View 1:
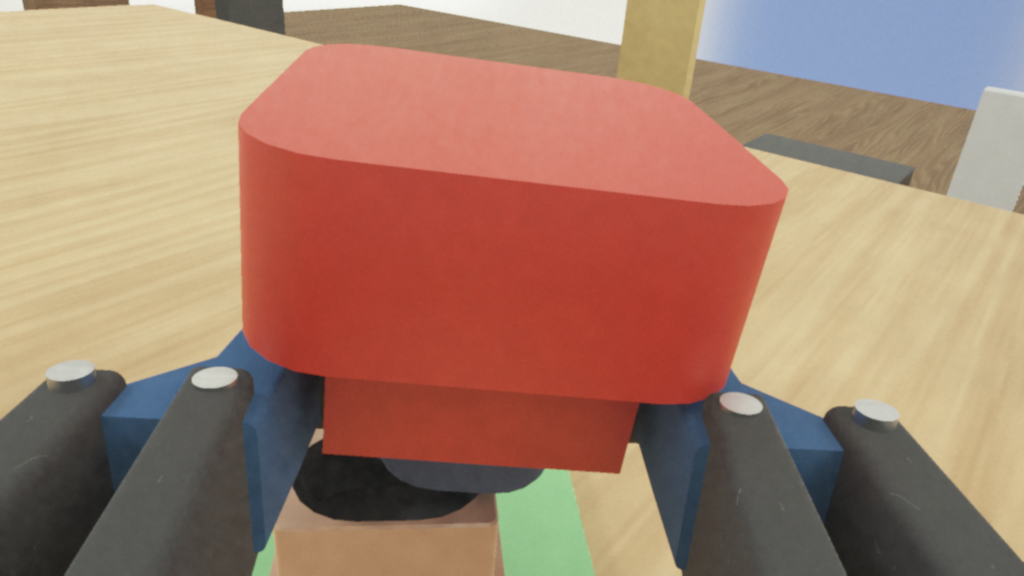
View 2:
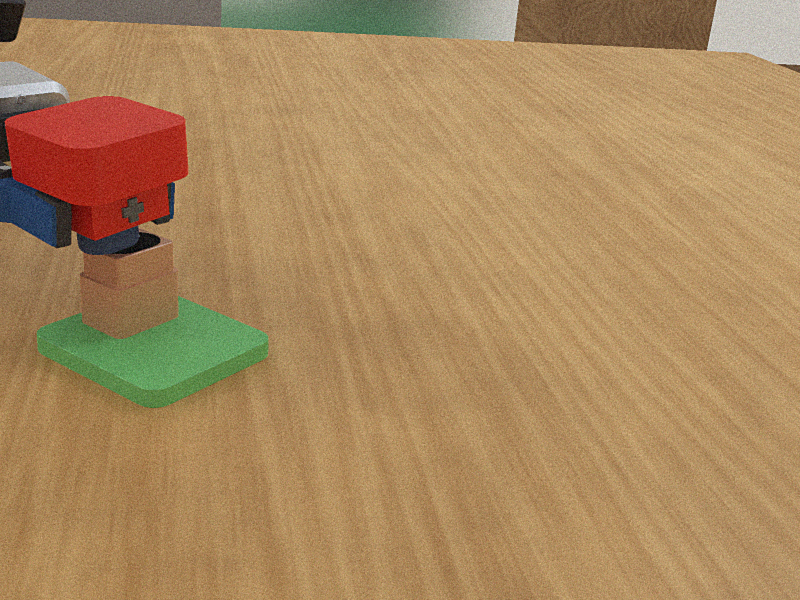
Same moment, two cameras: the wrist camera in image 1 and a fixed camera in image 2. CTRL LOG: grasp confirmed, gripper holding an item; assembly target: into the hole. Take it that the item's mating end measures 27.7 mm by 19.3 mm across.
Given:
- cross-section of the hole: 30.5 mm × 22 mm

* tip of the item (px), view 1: (462, 452)
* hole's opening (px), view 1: (390, 470)
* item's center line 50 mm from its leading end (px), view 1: (505, 152)
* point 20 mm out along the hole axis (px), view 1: (390, 365)
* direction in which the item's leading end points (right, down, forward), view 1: [-0.14, 0.88, 0.45]
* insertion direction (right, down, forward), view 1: [-0.07, 0.89, 0.46]
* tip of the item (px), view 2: (109, 243)
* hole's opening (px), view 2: (128, 242)
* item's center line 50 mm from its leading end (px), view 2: (97, 134)
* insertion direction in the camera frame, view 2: [-0.08, 0.91, 0.40]
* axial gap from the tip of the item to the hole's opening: 0.0028 m
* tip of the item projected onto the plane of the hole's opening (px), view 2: (109, 249)
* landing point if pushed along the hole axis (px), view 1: (462, 465)

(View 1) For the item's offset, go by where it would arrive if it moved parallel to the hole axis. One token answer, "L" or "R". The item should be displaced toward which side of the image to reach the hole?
L

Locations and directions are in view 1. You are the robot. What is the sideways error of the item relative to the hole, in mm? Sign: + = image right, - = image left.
+11.4 mm

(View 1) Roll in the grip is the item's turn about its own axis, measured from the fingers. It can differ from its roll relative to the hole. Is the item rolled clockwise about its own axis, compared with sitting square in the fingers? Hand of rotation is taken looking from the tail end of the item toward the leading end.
no

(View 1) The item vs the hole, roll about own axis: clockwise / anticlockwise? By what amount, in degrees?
clockwise, 2.2°

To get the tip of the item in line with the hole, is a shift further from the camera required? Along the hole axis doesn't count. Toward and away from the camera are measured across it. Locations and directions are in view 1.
no

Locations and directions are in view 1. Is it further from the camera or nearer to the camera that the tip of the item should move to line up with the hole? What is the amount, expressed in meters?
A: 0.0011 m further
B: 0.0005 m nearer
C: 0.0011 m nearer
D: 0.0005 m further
C

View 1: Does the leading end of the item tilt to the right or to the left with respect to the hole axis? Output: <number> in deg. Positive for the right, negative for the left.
-4.1

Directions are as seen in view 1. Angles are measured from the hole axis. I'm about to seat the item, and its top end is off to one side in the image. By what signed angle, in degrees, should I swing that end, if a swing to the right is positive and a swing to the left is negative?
-4.1°

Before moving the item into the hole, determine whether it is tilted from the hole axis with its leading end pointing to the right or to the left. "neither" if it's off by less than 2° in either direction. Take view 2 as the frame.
right

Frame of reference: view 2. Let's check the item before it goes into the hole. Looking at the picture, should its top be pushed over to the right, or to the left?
Right
